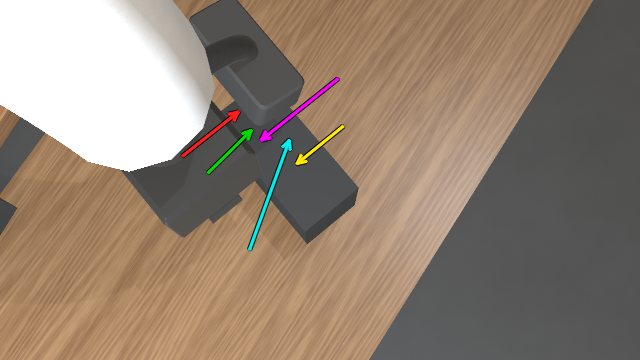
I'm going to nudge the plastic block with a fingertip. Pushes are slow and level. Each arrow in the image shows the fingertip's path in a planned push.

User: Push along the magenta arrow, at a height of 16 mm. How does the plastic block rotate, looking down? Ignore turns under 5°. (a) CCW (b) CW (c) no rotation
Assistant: a
